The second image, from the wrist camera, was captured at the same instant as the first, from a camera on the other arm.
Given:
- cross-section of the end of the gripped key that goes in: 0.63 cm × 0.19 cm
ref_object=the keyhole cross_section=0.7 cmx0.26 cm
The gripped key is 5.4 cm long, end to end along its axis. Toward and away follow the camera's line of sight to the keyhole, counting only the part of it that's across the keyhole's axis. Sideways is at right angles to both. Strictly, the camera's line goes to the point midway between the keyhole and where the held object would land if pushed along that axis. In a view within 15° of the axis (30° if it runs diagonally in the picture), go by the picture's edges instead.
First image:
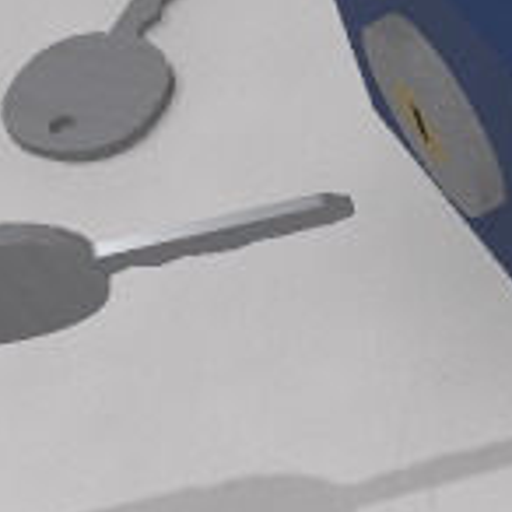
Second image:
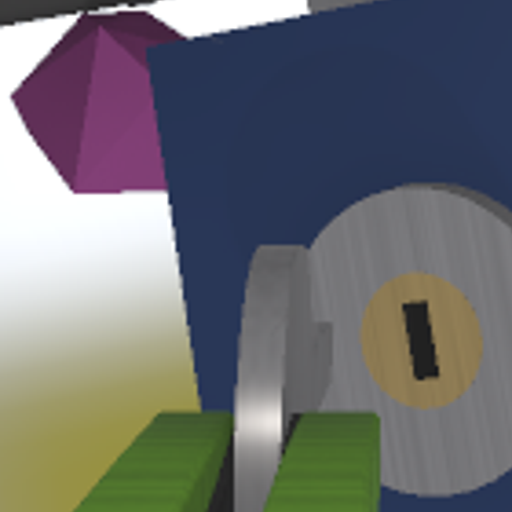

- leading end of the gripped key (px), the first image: (352, 204)
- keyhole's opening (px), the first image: (420, 123)
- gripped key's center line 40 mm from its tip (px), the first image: (10, 283)
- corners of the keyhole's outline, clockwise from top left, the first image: (409, 99), (419, 112), (431, 147), (421, 135)
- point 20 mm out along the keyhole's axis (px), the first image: (275, 202)
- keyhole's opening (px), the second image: (420, 340)
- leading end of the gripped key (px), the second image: (322, 339)
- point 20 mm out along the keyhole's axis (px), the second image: (329, 388)
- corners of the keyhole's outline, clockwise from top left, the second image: (401, 303), (426, 300), (440, 377), (415, 380)
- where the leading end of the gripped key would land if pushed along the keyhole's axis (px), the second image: (378, 312)
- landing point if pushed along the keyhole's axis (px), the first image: (440, 156)
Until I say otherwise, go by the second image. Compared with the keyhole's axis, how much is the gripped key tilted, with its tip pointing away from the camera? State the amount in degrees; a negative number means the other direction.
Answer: 20
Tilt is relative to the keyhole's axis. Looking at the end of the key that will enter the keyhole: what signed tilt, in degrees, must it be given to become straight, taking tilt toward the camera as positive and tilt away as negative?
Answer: 20°
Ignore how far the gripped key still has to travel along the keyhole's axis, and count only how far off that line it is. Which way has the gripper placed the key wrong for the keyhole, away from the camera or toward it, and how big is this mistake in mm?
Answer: Away from the camera, 2.8 mm.
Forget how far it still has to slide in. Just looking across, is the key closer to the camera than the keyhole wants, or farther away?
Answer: farther away
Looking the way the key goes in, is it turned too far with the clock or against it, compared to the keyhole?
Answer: With it
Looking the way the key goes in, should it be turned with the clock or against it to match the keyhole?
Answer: Against it
